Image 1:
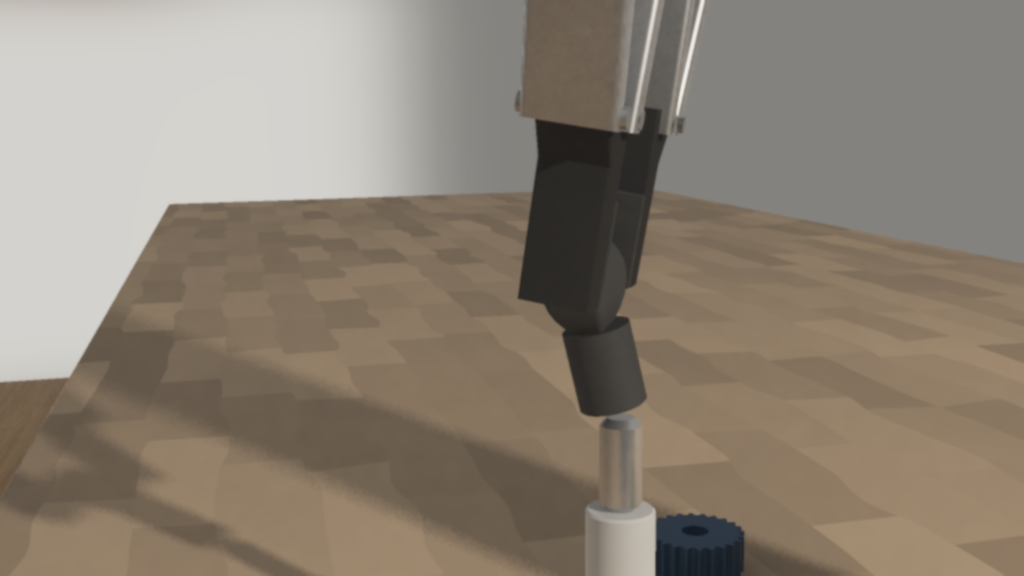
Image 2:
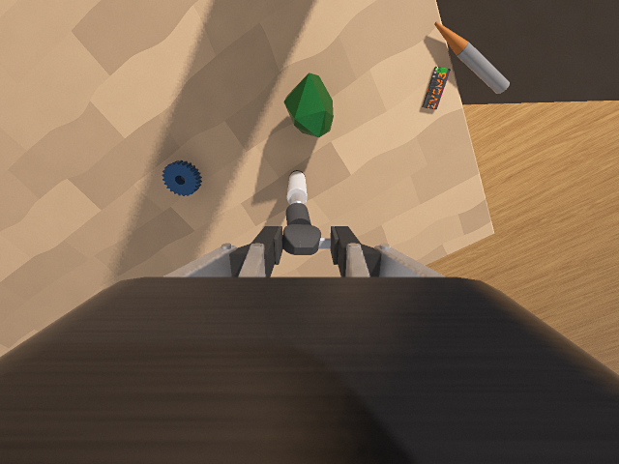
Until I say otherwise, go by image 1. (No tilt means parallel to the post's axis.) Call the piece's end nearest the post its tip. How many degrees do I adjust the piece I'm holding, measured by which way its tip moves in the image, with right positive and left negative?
-13°
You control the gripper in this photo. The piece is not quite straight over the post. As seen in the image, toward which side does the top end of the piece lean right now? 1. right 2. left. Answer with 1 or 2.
2
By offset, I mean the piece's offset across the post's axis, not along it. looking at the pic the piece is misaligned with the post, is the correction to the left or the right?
to the right
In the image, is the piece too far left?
Yes
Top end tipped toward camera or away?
toward
